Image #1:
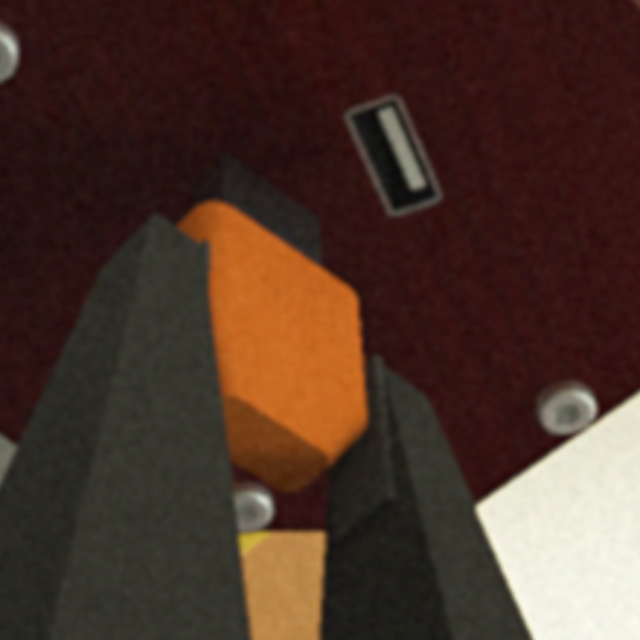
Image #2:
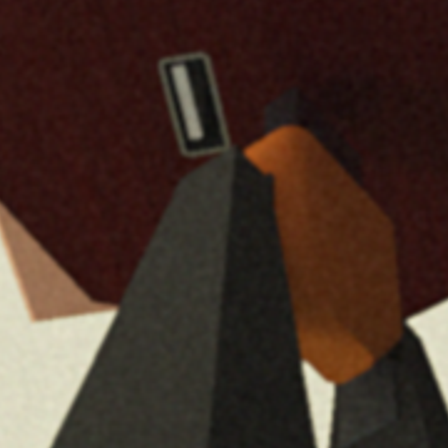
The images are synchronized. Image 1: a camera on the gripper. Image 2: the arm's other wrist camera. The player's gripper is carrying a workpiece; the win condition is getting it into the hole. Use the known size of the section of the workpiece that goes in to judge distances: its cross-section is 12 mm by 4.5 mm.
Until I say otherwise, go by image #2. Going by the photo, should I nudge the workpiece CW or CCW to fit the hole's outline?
Nudge it 27° CW.
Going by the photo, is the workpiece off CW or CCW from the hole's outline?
It's off 27° CCW.
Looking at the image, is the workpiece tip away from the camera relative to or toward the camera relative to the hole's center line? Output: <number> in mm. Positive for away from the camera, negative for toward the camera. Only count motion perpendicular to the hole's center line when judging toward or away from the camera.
0.2
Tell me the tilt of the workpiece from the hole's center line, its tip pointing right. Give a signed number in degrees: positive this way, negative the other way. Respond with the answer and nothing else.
0
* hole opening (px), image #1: [394, 156]
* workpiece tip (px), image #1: [257, 199]
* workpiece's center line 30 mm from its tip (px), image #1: [260, 405]
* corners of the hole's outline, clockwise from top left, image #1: [348, 114], [395, 97], [438, 197], [392, 212]
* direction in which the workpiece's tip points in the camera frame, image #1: [-0.01, -0.58, 0.82]
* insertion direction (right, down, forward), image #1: [-0.01, -0.58, 0.82]
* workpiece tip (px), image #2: [313, 131]
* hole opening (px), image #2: [194, 105]
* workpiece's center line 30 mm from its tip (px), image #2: [318, 306]
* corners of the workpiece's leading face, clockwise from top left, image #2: [264, 105], [296, 84], [362, 156], [330, 176]
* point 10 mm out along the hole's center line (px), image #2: [190, 156]
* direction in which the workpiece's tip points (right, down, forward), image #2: [-0.01, -0.58, 0.82]
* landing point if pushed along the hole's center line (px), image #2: [313, 110]
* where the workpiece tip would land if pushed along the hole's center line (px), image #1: [257, 175]
